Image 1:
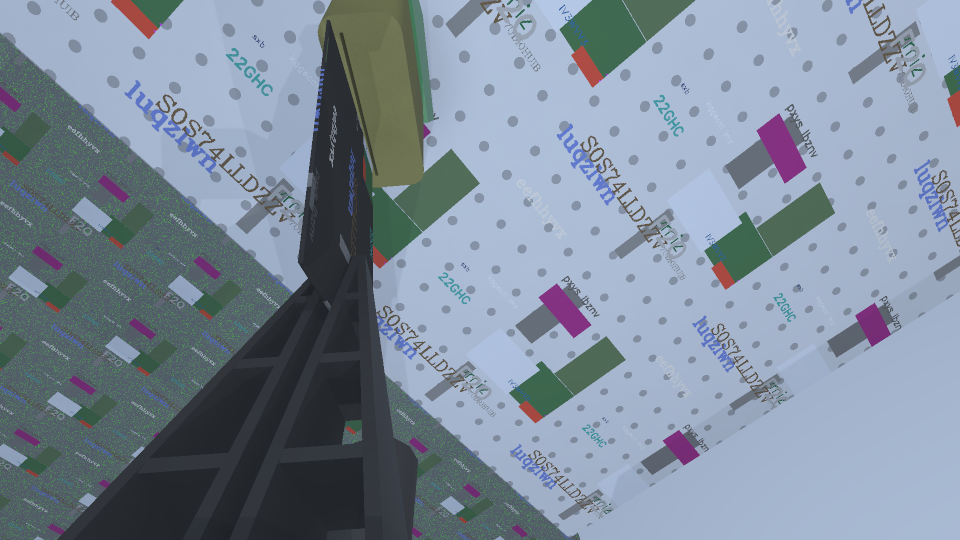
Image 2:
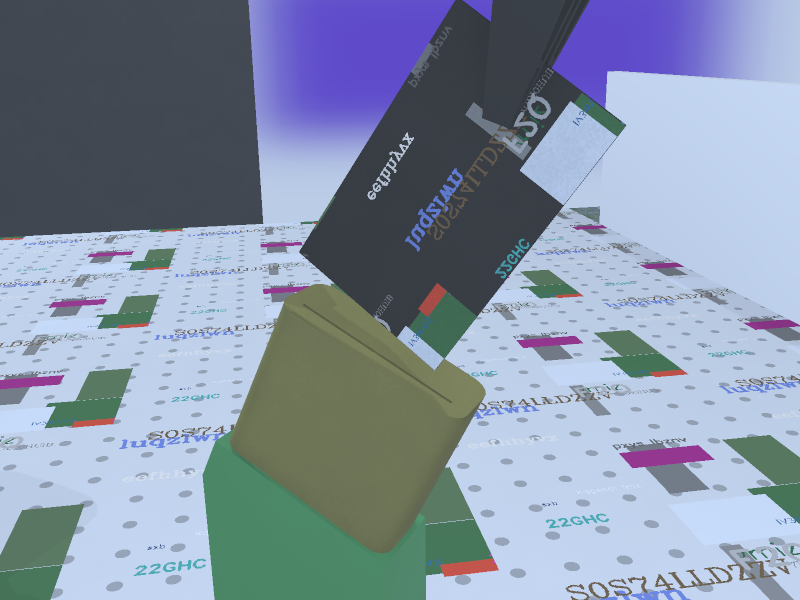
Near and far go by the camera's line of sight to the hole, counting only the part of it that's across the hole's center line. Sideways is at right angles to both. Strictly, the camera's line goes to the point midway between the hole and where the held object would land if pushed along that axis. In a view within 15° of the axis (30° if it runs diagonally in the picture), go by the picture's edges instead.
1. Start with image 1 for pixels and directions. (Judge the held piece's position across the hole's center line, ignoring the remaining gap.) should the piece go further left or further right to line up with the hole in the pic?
further right
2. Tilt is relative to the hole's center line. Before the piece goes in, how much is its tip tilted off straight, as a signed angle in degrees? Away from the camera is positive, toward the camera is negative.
-7°
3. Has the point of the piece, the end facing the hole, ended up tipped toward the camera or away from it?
Toward the camera
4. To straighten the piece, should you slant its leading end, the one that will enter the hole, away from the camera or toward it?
away
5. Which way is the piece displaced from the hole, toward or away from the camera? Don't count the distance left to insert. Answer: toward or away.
toward
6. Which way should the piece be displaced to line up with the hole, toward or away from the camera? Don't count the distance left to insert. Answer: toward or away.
away
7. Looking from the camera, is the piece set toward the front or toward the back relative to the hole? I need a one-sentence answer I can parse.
It is set toward the front.
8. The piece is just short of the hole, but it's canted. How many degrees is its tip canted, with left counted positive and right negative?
+6°
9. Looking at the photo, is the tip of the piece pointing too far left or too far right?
It's pointing too far left.
